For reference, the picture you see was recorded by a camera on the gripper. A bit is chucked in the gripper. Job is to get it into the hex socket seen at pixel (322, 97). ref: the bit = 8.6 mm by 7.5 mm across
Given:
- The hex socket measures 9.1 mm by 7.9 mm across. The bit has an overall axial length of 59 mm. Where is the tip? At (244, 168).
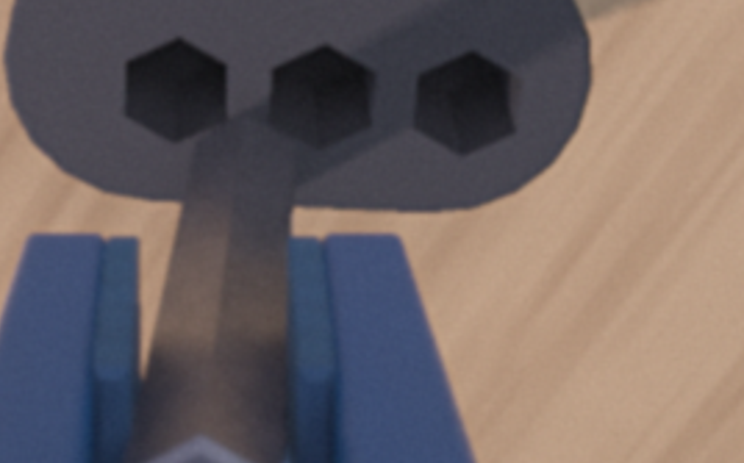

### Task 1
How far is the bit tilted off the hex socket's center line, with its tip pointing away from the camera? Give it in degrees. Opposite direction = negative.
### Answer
13.7
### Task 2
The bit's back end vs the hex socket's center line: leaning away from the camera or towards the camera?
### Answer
Towards
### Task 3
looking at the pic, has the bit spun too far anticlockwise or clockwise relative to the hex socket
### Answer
anticlockwise
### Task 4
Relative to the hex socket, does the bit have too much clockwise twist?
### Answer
No.
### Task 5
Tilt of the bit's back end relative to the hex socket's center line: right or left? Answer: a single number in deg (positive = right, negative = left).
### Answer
-1.8
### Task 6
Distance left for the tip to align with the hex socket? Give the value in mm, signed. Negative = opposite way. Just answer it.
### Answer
-6
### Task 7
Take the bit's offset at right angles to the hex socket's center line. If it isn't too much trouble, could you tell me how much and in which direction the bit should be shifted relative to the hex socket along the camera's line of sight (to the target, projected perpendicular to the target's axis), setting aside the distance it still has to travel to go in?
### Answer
5 mm toward the camera
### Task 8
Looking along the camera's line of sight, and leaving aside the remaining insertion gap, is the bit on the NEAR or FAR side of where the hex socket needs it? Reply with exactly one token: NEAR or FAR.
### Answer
FAR
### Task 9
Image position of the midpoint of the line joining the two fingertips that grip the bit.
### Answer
(213, 360)
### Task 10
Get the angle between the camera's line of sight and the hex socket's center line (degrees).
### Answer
27.8°
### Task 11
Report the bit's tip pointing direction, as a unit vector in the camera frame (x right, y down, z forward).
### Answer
[0.05, -0.09, 0.99]
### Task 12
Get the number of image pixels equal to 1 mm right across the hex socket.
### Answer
13.3
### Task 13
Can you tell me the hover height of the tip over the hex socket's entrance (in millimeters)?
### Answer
1 mm
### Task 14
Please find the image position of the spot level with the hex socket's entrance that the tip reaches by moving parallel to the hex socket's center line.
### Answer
(244, 161)
